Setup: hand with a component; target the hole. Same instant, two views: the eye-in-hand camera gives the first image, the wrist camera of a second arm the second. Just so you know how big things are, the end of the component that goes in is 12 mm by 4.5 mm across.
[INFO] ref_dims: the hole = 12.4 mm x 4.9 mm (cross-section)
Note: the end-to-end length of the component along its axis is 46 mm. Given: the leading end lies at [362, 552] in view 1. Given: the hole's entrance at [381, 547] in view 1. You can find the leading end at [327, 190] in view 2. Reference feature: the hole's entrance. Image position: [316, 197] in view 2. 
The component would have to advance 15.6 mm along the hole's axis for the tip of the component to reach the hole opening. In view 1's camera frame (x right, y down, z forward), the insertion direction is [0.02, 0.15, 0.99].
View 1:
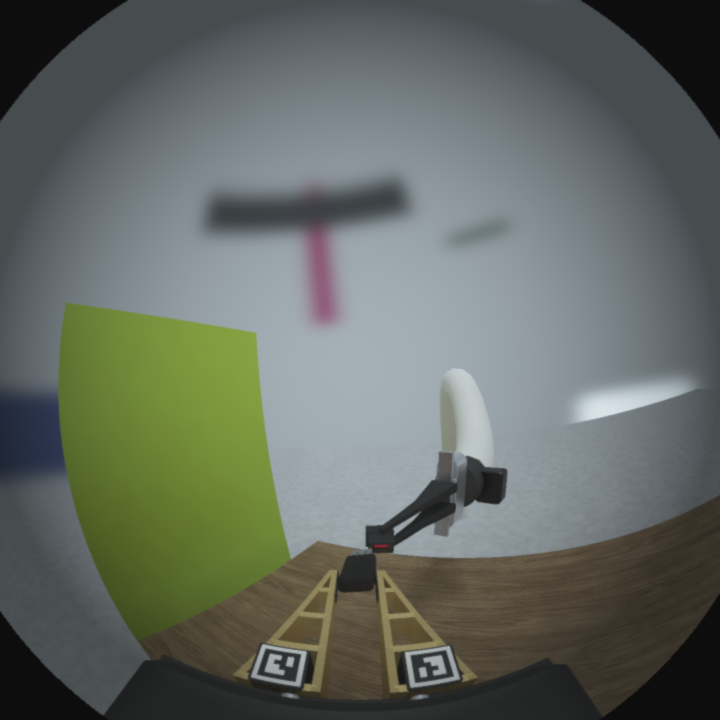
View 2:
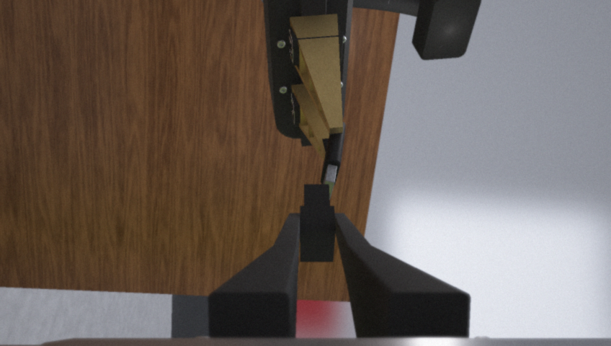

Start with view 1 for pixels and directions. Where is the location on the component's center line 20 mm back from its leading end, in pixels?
[360, 565]

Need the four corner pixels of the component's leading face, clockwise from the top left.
[352, 550], [371, 548], [372, 554], [353, 556]

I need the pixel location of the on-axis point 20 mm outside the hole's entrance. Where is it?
[383, 562]

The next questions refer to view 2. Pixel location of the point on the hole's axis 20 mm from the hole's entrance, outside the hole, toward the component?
[315, 164]

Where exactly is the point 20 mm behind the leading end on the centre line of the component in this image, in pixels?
[331, 163]

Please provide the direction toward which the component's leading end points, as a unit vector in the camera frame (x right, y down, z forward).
[-0.15, 0.64, -0.75]

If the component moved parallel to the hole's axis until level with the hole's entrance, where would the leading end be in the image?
[328, 216]

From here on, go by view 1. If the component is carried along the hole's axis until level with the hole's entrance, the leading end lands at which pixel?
[362, 541]

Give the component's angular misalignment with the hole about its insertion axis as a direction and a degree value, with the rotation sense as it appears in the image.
anticlockwise 8.9 deg

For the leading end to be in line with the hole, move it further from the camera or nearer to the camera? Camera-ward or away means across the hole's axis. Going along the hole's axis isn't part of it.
further

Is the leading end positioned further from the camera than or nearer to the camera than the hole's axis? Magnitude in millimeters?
7 mm nearer

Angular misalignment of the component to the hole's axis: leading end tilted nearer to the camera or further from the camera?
further

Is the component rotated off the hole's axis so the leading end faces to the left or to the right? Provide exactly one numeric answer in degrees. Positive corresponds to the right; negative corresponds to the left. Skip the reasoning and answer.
4.4

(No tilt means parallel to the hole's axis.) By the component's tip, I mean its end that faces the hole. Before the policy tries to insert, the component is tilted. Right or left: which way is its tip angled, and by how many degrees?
Right, 4.4 degrees

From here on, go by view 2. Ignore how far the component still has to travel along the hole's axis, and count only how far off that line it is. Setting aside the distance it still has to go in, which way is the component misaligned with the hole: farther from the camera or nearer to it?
Farther

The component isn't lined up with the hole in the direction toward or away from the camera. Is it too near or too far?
Too far

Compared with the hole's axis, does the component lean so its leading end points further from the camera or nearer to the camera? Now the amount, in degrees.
5.7 deg nearer

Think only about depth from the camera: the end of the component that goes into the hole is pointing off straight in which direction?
Toward the camera

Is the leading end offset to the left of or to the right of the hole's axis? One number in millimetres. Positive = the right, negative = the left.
5

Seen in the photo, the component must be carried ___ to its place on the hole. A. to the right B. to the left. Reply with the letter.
B
